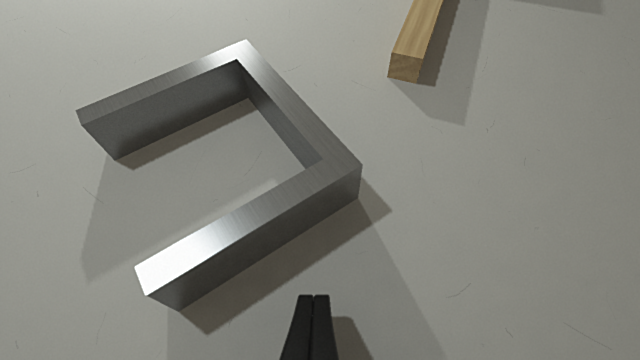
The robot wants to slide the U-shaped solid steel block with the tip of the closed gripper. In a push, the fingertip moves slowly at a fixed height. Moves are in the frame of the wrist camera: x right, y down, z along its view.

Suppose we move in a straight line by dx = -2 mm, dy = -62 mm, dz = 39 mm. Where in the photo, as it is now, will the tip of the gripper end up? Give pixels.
[311, 170]

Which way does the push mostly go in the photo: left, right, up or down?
up

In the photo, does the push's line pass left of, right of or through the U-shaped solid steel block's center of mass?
Right of it

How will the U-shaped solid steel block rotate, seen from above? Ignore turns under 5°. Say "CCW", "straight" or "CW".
CCW
